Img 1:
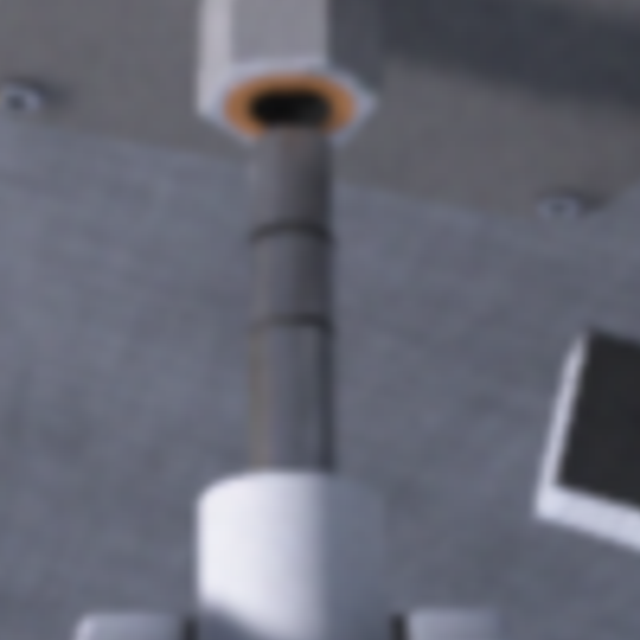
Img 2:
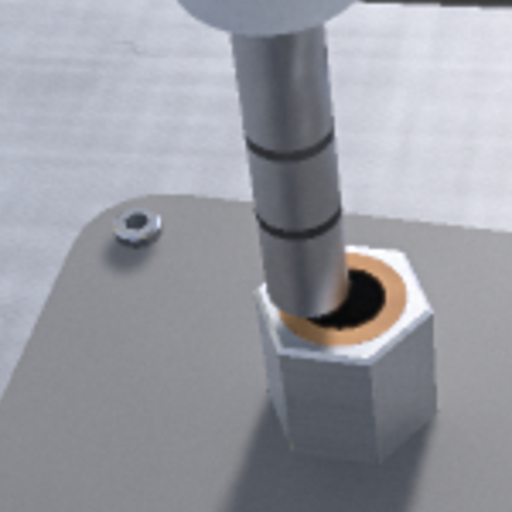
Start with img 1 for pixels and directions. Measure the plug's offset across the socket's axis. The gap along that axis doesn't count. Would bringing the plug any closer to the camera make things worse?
No

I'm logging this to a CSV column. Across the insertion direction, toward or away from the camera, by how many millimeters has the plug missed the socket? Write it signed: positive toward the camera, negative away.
-2.5
